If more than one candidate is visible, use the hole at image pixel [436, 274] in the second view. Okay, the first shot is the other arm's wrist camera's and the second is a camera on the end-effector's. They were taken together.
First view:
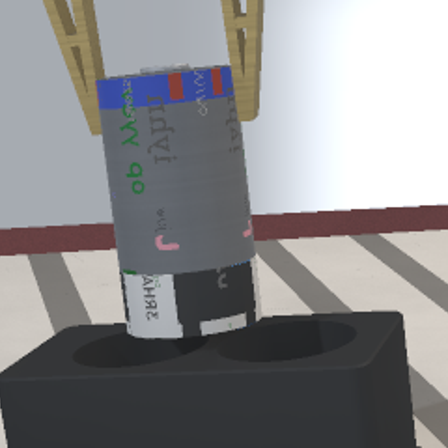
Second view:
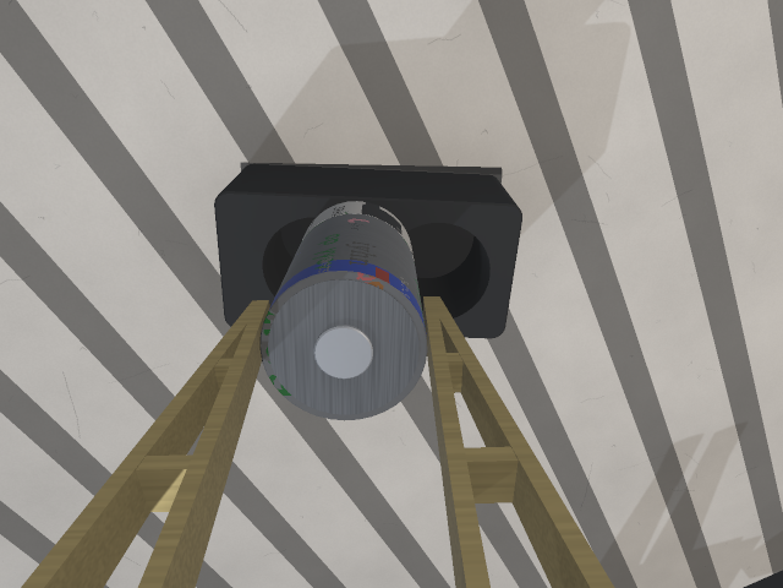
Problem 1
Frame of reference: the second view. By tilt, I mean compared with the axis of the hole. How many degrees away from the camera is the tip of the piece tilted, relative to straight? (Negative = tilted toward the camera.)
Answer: 4.0°

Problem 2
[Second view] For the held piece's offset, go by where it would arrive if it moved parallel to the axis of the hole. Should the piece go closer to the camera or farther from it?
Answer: Farther

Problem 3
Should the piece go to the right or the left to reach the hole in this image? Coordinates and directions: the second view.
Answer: The right

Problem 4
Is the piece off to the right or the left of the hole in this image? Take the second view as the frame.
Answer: The left
